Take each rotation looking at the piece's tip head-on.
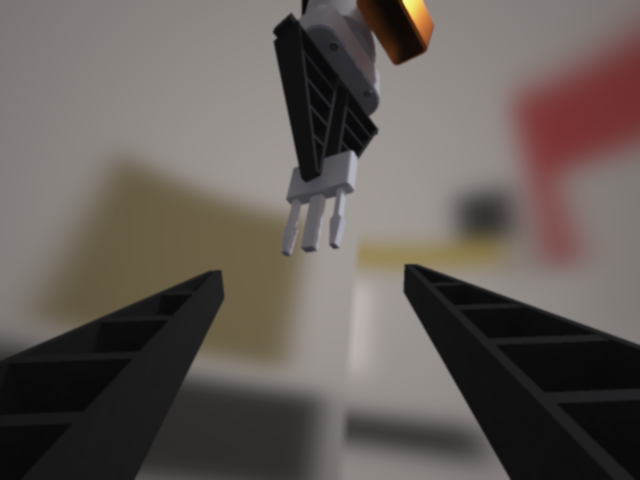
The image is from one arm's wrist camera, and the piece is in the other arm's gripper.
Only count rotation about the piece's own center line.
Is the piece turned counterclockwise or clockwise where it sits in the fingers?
clockwise
